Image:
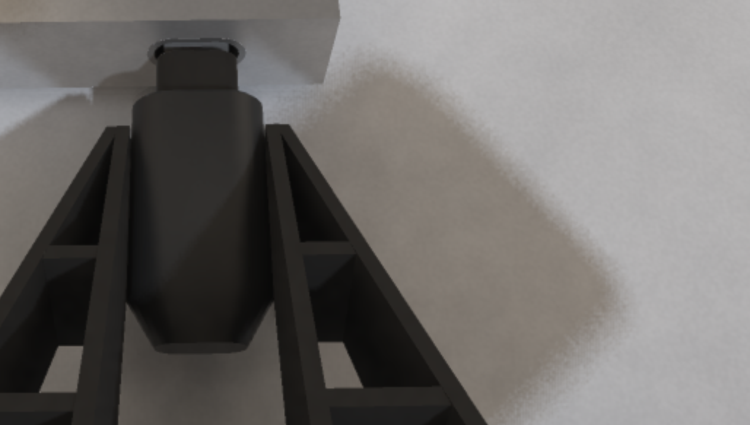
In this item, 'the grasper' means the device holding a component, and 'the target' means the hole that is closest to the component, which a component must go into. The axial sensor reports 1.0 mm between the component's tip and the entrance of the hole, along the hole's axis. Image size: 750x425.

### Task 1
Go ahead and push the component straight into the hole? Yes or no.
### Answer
Yes. It's lined up and straight, so slide it straight in.
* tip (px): x=196, y=59
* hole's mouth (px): x=196, y=54
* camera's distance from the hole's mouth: 12.3 cm
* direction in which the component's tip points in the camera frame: [-0.01, -0.87, 0.49]
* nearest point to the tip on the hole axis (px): x=196, y=59
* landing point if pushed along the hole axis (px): x=196, y=54
